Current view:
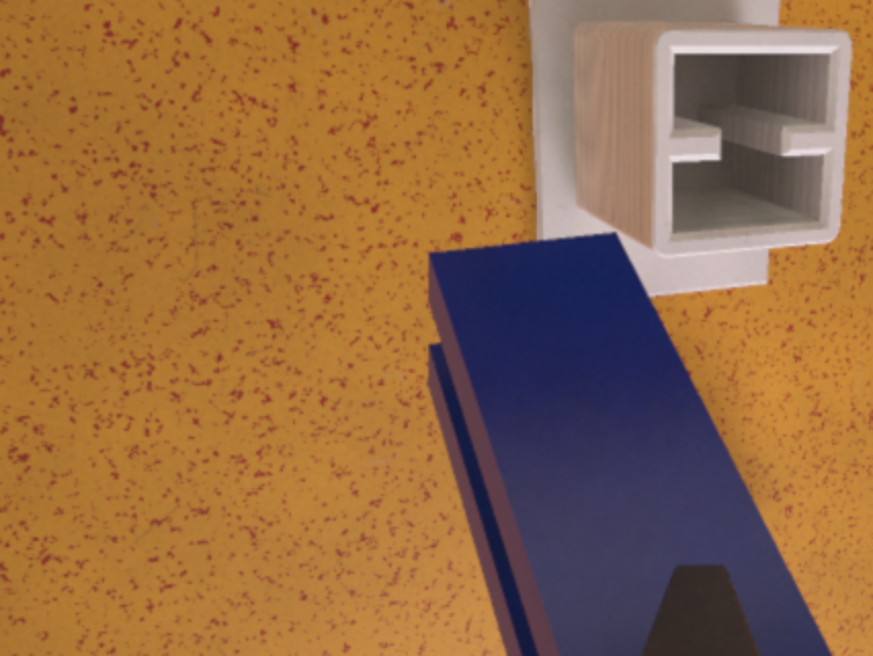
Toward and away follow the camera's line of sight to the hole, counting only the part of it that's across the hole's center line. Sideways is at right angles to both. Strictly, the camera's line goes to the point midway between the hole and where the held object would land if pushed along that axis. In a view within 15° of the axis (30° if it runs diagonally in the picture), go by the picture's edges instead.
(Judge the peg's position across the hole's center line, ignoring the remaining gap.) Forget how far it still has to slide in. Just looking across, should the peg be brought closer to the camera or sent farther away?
farther away
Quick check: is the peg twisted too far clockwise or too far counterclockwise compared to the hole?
counterclockwise
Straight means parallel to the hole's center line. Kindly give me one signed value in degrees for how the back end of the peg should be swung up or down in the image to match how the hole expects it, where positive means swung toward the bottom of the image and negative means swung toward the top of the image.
-24°
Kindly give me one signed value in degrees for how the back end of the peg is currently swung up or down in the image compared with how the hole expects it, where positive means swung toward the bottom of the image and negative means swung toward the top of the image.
+24°
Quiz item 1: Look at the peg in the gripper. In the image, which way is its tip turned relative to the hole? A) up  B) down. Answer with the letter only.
A
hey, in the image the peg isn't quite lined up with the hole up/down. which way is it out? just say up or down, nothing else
down
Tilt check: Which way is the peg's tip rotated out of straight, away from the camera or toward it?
The tip is rotated 15° toward the camera.
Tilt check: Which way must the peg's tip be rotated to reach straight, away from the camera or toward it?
The tip must be rotated 15° away from the camera.
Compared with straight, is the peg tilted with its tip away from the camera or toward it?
It's tilted with its tip toward the camera.
